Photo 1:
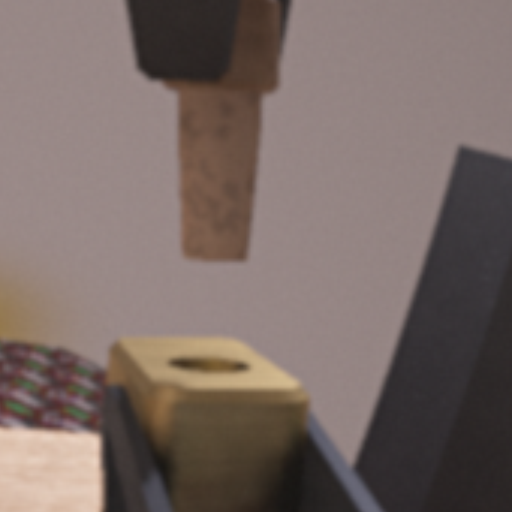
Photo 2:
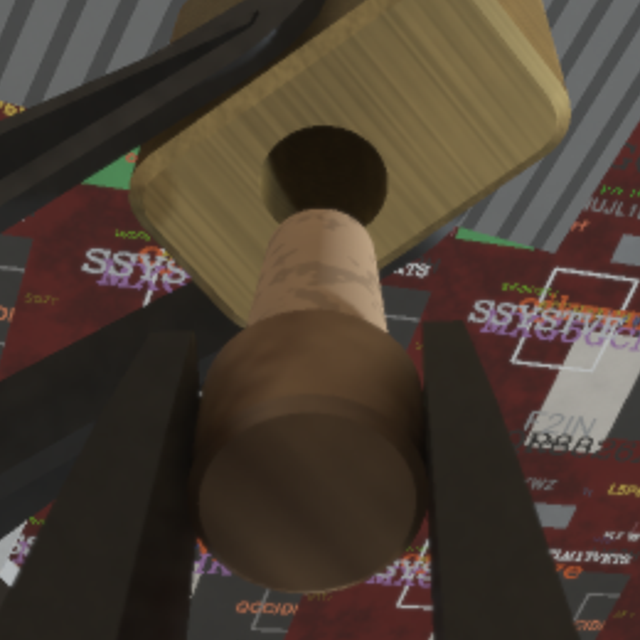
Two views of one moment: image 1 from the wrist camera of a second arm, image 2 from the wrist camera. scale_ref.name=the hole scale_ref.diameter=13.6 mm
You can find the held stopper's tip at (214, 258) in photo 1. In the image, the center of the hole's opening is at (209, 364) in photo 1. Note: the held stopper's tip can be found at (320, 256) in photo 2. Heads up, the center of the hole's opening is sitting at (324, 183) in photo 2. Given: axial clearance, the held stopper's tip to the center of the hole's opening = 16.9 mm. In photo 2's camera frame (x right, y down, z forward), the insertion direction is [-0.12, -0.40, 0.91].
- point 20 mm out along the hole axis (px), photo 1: (215, 239)
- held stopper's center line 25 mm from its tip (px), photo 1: (220, 98)
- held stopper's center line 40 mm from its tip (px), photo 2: (308, 495)
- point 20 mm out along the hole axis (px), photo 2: (319, 271)
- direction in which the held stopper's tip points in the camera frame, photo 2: [-0.12, -0.40, 0.91]
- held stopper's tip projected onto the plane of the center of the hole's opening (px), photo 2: (324, 183)
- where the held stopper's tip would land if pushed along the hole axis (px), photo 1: (209, 364)
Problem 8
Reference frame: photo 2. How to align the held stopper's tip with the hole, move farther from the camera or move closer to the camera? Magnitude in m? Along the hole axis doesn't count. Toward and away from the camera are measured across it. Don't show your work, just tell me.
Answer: 0.0000 m
